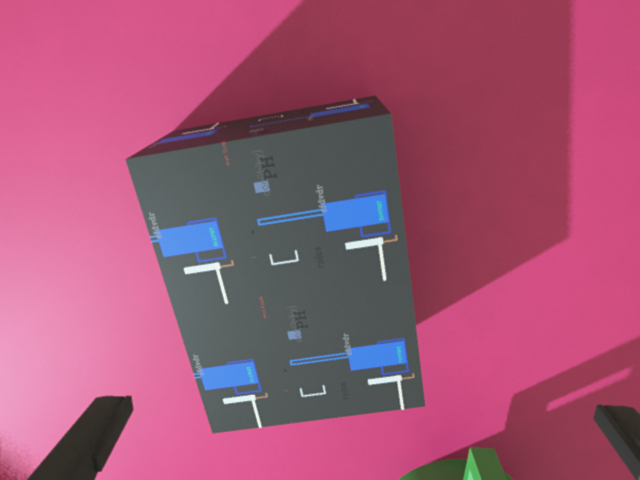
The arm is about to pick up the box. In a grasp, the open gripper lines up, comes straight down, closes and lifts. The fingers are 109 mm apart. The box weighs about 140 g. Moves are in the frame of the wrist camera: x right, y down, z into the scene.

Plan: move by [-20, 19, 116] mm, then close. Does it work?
No
